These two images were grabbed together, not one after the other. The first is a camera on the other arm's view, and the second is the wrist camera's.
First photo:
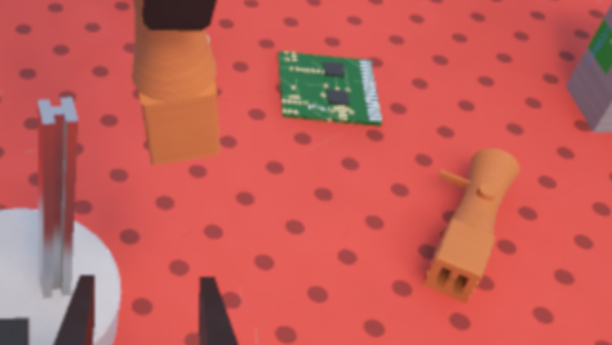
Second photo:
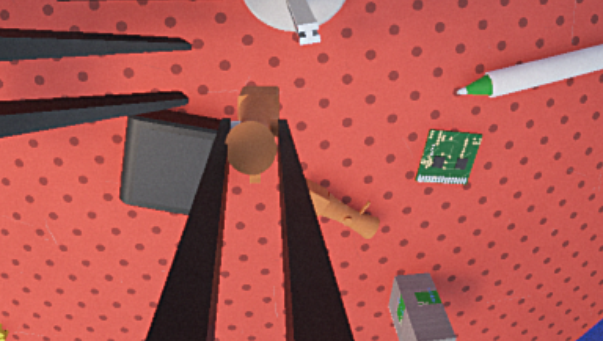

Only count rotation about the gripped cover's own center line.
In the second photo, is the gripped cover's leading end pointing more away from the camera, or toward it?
away
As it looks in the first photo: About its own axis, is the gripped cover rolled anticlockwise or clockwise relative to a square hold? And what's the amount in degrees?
anticlockwise, 2.7 degrees
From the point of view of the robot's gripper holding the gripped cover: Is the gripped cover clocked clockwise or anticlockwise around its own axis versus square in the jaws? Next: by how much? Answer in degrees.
anticlockwise, 2.7 degrees
